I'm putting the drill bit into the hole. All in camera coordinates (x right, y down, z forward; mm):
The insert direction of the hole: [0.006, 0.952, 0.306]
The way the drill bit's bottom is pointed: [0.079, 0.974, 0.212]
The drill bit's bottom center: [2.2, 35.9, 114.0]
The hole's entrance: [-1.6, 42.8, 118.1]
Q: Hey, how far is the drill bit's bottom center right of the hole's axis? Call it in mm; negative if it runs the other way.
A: 3.8
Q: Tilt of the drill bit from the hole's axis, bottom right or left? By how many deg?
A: Right, 4.2 degrees
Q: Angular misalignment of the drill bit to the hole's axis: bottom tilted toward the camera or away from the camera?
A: Toward
